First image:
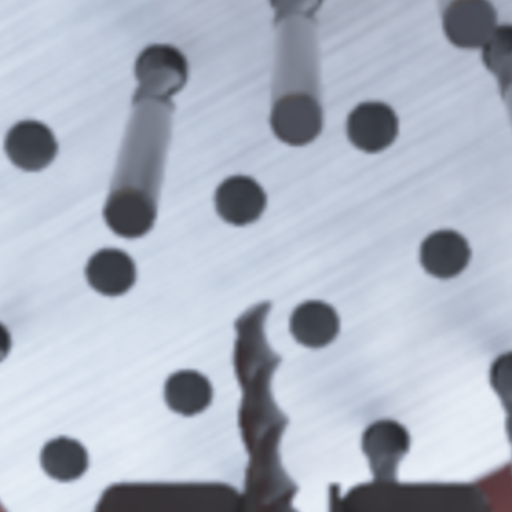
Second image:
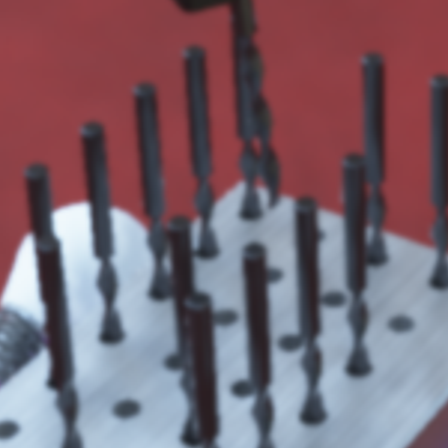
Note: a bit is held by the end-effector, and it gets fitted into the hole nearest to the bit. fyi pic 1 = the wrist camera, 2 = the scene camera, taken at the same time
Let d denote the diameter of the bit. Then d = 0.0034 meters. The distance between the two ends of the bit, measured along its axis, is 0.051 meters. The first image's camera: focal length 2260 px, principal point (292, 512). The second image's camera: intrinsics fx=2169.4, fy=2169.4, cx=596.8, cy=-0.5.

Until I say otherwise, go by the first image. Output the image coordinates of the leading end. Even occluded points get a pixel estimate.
(253, 316)

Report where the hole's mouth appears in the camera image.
(239, 200)

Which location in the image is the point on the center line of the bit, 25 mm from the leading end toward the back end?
(272, 496)

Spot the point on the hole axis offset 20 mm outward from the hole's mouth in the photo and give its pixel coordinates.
(234, 280)

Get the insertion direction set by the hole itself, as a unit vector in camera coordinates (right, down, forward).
[0.00, -0.42, 0.91]

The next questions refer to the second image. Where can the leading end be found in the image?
(274, 202)

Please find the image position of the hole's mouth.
(290, 342)

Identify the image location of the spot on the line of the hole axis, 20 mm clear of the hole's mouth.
(286, 237)

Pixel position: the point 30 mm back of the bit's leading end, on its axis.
(244, 21)

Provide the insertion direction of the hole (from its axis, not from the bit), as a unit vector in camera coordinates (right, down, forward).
[-0.04, 0.86, 0.51]

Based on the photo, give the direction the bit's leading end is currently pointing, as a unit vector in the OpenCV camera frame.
[0.07, 0.89, 0.45]

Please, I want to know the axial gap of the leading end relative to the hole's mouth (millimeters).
26.5 mm

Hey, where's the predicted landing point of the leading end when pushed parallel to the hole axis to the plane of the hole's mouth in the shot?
(280, 344)

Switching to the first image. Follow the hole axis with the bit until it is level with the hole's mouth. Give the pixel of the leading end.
(258, 205)

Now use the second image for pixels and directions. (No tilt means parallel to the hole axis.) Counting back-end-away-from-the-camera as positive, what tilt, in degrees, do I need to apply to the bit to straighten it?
-4 degrees

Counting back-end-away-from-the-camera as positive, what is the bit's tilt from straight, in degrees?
4 degrees

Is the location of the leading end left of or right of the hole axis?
Left

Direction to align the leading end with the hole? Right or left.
Right

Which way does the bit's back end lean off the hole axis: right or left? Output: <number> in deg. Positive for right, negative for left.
-6

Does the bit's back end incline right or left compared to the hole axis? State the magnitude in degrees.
Left, 6 deg
